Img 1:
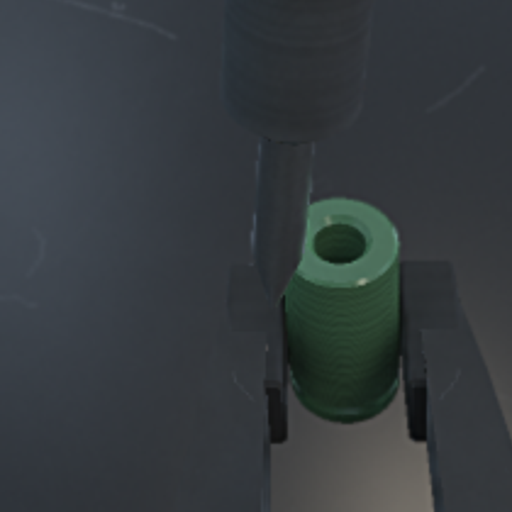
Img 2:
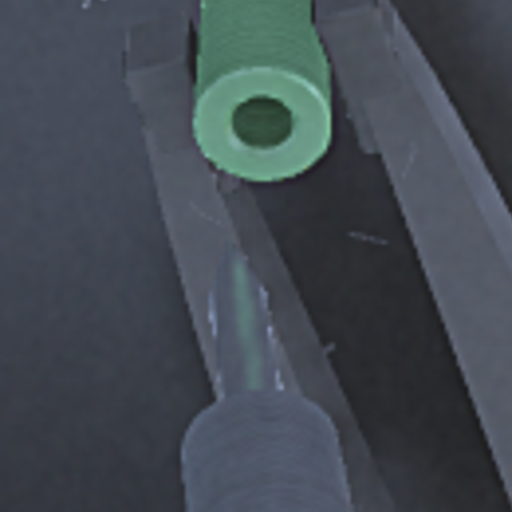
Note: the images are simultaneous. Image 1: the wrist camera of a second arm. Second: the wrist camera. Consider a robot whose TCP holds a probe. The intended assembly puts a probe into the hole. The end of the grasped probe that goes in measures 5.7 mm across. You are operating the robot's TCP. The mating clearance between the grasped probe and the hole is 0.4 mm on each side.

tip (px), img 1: [273, 305]
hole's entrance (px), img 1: [339, 238]
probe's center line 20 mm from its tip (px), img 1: [284, 168]
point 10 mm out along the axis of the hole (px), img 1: [336, 174]
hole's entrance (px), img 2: [262, 127]
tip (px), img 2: [229, 244]
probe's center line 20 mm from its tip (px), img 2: [248, 375]
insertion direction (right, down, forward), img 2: [0.08, -0.45, 0.89]
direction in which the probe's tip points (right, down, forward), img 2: [-0.03, -0.43, 0.90]
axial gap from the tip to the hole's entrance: 2 mm
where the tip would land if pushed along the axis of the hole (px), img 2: [229, 231]
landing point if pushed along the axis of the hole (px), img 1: [274, 318]

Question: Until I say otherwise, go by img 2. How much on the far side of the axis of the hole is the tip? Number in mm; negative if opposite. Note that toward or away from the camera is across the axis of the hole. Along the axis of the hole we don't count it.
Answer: 14

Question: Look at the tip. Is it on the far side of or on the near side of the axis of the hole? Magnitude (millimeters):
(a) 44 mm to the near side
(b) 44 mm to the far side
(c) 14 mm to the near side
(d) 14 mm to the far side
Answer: d

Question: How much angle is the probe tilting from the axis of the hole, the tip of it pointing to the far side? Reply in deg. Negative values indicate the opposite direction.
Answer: 1

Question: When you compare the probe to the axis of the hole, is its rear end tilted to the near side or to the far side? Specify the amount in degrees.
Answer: 1° to the near side

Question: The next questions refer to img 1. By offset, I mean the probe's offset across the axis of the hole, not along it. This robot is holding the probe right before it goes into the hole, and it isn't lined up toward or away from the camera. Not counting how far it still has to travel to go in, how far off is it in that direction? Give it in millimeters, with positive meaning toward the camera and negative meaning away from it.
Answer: +11 mm

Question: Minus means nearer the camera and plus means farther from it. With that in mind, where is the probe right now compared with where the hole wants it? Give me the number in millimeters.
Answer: -11 mm
